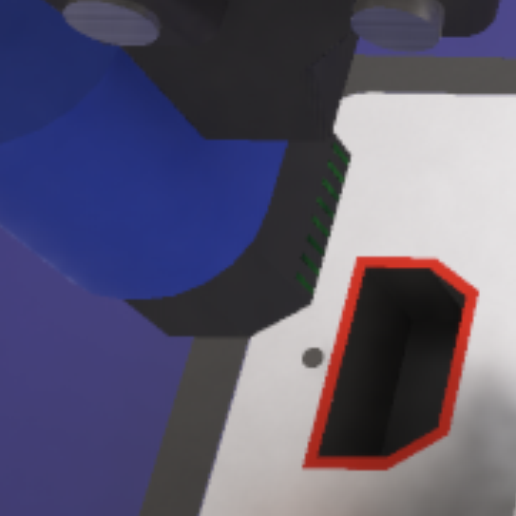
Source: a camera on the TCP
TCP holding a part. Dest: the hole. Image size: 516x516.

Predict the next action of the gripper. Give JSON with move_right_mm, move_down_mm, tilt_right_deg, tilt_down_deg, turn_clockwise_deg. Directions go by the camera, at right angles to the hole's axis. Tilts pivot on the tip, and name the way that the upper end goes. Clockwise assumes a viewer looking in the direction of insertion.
{"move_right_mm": 0.0, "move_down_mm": -0.2, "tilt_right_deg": 0, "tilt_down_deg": 0, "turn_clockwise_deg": 0}
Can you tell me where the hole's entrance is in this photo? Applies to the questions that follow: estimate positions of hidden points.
(397, 359)
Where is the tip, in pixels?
(269, 228)
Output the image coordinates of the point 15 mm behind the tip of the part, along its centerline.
(188, 142)
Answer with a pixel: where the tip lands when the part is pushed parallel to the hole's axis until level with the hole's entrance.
(397, 361)
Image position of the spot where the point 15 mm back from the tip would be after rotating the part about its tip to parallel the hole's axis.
(187, 142)
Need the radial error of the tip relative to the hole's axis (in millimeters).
0
